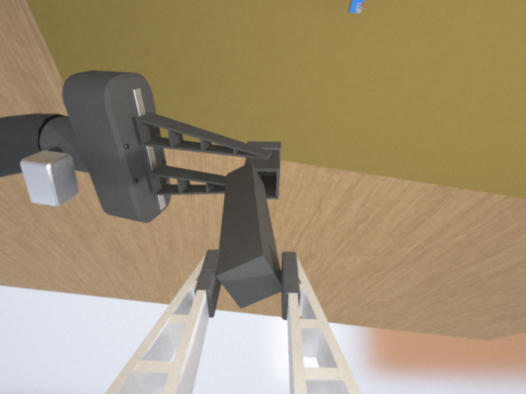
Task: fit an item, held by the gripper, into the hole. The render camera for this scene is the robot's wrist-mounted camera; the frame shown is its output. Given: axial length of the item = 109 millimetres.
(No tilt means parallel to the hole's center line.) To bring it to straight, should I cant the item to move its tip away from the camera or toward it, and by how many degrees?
Tip toward the camera, 6.6°
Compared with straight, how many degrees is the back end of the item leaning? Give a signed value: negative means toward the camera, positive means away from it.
-6.6°
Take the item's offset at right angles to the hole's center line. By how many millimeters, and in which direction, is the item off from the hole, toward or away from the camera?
9 mm toward the camera
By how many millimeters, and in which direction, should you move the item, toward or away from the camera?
9 mm away from the camera
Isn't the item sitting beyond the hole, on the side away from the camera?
No
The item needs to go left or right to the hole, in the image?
Right
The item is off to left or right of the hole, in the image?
Left
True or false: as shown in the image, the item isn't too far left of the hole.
False
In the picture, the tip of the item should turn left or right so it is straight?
right
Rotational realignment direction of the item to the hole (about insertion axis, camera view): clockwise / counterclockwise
clockwise
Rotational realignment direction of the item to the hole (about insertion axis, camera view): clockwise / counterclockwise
clockwise
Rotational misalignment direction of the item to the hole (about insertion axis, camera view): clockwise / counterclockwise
counterclockwise
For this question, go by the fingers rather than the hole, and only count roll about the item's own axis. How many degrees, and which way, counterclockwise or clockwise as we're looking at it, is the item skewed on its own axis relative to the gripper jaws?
26.3 degrees counterclockwise
